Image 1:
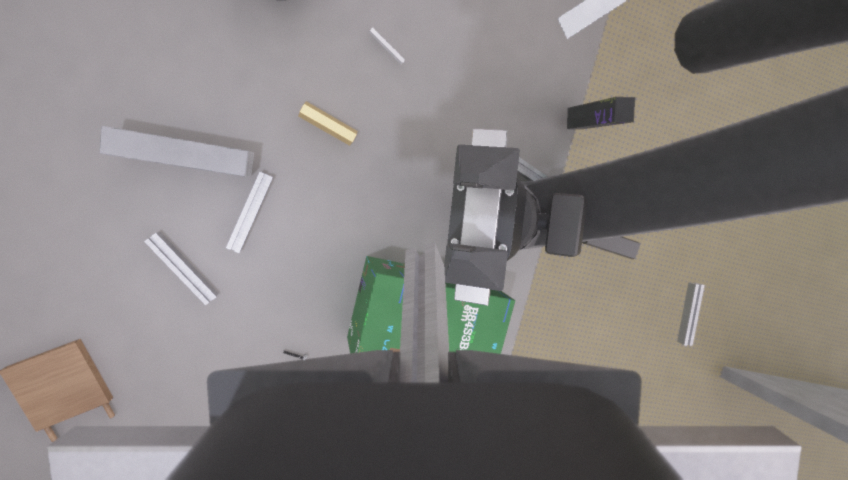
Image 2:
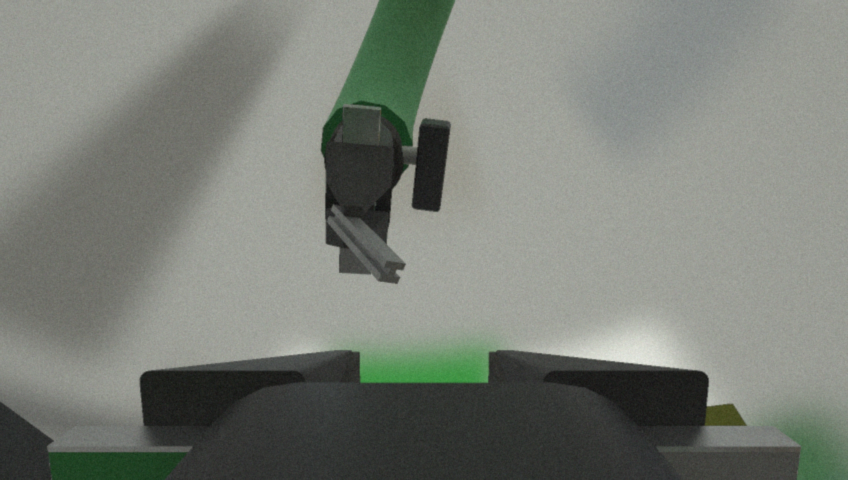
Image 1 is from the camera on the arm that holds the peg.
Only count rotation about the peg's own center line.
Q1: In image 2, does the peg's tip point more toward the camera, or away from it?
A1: Toward

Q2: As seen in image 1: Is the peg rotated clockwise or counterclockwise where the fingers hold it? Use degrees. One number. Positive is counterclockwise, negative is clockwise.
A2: 19

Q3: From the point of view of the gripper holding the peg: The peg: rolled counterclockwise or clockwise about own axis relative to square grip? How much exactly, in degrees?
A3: 19° counterclockwise
